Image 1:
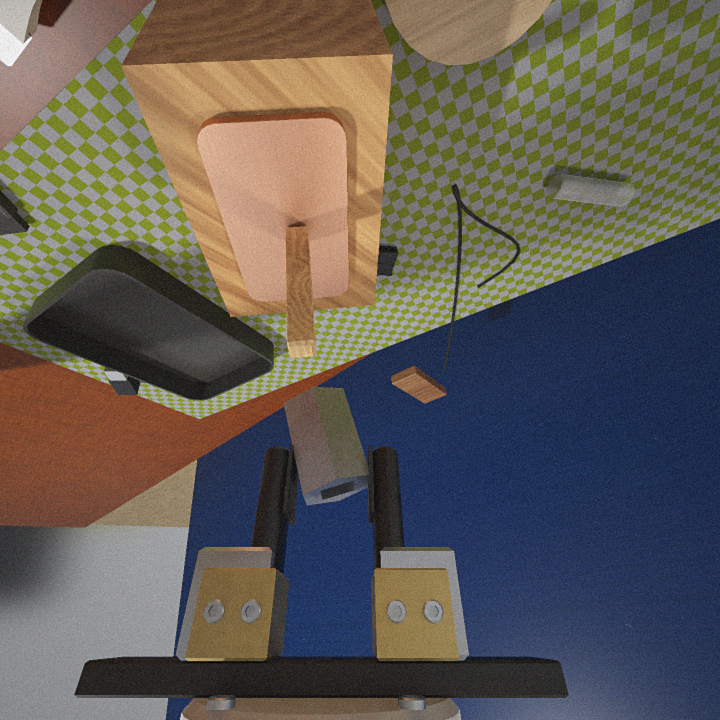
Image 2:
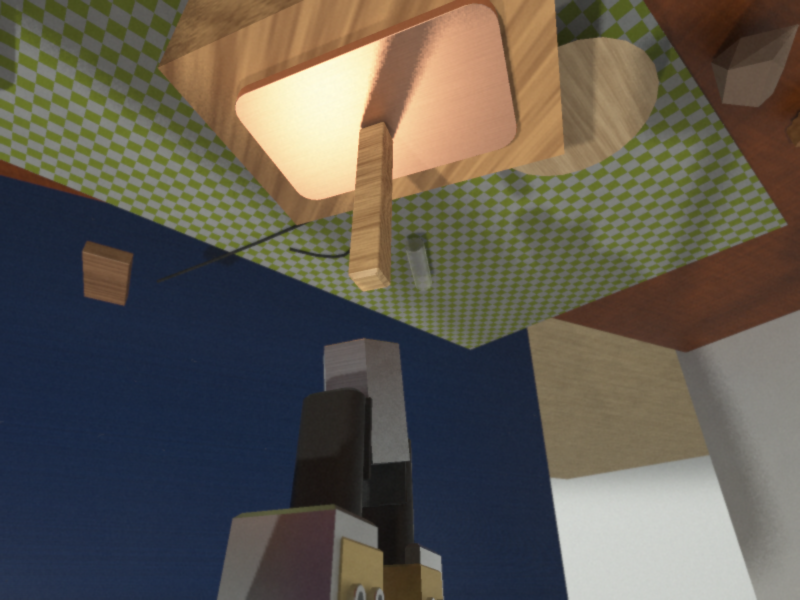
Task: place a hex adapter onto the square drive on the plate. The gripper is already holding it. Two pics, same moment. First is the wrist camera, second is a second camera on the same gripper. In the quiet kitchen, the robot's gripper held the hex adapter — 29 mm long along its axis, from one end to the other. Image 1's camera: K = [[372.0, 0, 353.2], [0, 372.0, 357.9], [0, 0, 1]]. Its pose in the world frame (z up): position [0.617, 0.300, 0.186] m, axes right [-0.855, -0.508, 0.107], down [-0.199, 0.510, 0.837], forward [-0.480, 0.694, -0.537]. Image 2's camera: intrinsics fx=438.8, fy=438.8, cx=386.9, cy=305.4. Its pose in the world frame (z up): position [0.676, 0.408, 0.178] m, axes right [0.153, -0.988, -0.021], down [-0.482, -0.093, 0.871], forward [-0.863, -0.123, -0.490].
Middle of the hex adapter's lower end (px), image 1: [315, 403]
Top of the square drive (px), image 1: [302, 351]
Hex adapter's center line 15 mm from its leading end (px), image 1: [325, 444]
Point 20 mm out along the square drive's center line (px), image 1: [304, 403]
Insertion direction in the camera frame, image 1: [-0.11, -0.84, 0.54]
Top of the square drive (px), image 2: [369, 283]
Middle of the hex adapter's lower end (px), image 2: [359, 350]
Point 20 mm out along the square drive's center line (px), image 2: [366, 347]
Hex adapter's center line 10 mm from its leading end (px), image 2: [362, 386]
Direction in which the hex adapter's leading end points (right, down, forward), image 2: [-0.08, -0.93, 0.35]
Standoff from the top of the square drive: 18.8 mm
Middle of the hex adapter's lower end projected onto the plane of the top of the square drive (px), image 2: [363, 291]
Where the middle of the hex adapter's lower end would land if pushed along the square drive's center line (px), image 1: [312, 356]
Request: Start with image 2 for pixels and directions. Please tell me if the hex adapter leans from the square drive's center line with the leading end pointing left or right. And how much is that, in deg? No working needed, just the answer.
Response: 7° left
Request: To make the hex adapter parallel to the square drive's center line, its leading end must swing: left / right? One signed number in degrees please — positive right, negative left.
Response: 7
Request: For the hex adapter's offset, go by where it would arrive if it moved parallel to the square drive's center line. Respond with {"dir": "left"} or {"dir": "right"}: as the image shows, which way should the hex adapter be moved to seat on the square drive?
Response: {"dir": "right"}
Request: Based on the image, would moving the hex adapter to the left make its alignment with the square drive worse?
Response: Yes
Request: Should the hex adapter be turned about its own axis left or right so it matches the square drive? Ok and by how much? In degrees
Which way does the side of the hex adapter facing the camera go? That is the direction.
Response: 1° left
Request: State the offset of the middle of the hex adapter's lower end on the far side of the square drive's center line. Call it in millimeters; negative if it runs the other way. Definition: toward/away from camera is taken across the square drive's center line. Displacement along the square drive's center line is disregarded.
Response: 4.5
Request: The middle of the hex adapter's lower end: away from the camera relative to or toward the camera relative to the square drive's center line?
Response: Away
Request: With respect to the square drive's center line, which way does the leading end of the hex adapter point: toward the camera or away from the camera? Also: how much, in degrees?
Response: 8° toward
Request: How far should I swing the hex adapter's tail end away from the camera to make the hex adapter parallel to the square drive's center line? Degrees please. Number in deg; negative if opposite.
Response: -8
